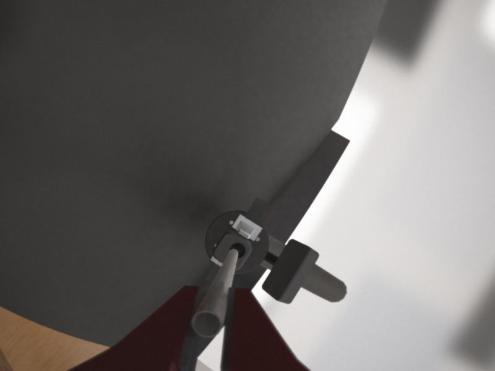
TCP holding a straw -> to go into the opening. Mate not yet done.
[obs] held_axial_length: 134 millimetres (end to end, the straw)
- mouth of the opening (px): (237, 250)
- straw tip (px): (233, 253)
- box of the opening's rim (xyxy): [229, 242, 245, 258]
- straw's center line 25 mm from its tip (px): (231, 258)
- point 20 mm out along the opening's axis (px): (236, 253)
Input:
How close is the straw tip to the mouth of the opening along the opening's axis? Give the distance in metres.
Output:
Unclear when looking along the axis: about 0.0000 to 0.0220 m. A look from the side would settle it.
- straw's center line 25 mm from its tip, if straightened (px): (231, 258)
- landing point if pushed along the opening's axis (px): (234, 250)
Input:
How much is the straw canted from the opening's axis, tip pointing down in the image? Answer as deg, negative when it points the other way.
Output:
0
